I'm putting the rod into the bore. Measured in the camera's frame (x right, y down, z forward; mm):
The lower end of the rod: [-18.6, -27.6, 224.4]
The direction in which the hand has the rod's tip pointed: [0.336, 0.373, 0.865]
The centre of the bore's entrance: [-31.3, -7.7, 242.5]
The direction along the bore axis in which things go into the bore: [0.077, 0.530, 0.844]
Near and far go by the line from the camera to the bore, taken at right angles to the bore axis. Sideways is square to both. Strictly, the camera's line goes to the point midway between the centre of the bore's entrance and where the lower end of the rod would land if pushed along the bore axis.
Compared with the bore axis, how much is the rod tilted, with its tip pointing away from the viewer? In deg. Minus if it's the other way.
4
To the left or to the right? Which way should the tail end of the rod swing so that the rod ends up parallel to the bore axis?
right
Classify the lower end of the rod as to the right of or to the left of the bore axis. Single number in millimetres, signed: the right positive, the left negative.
16.0
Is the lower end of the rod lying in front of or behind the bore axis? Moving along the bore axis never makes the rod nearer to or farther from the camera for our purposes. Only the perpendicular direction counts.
behind
